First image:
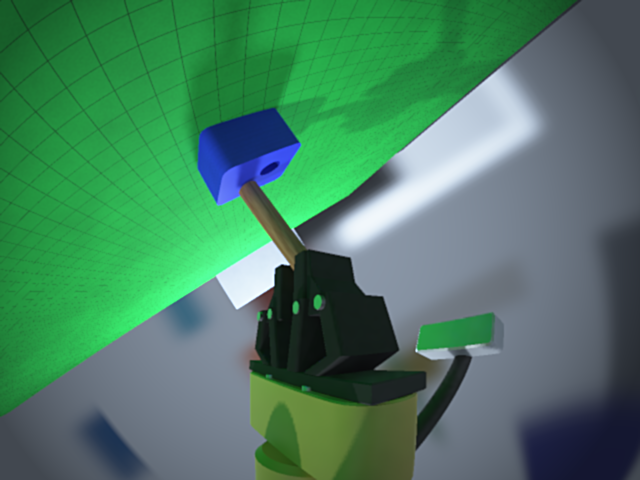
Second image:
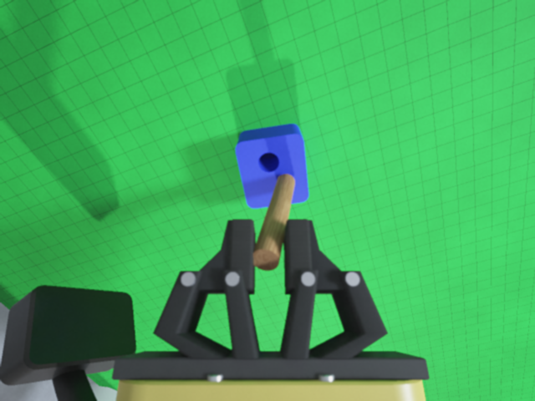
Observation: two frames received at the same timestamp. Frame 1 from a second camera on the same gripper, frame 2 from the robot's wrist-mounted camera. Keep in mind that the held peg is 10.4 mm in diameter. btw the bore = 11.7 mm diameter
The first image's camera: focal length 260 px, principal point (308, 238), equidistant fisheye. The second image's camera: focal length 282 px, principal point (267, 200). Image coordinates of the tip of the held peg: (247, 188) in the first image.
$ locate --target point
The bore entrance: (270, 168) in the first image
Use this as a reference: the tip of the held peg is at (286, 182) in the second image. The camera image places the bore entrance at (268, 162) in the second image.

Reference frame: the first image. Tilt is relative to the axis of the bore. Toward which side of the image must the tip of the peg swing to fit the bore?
Right
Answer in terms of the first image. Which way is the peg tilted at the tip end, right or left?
Left
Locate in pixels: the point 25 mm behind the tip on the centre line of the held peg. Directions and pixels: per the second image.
(280, 204)
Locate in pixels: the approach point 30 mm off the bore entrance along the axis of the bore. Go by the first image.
(302, 219)
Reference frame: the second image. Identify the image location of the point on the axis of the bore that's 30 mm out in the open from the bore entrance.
(269, 186)
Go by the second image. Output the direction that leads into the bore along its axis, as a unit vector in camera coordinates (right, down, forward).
[0.00, -0.48, 0.88]
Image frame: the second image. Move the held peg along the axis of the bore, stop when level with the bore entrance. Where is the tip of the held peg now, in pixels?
(285, 180)
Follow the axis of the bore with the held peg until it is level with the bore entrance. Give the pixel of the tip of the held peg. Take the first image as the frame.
(245, 184)
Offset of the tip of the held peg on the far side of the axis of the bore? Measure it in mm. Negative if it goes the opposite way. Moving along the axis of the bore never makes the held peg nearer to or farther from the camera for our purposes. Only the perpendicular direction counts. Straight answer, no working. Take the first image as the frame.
+1.7
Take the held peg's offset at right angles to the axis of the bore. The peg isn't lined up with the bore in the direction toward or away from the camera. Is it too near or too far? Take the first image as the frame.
Too far
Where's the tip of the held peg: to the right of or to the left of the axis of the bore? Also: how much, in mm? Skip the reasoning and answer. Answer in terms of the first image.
14.5 mm left
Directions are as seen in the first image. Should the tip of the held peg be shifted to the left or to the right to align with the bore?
Right
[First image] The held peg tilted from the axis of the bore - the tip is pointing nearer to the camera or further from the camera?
Further
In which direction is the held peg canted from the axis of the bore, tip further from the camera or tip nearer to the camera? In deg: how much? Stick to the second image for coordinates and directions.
1° nearer
